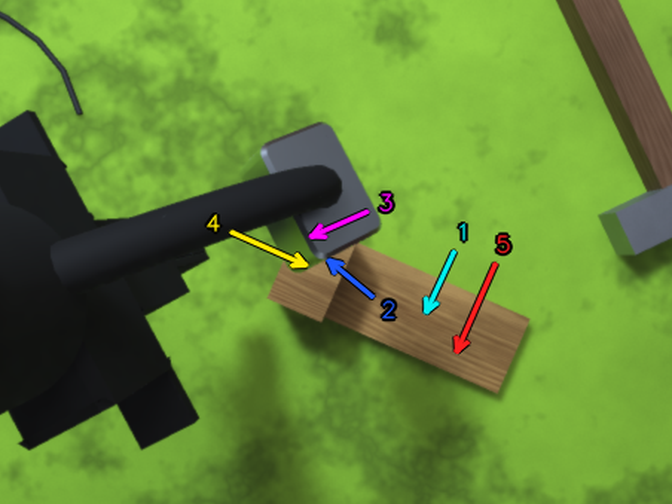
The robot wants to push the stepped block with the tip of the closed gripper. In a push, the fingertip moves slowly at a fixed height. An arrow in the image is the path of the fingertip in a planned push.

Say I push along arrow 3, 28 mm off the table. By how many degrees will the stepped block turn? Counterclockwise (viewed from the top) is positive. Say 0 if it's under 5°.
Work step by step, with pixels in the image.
The push goes from [367, 211] to [311, 236].
In the image, it goes mostly left.
The center of mass is at [363, 289].
The push's line passes above the center of mass.
Pushing left, above the center of mass, turns it counterclockwise.
Answer: 17
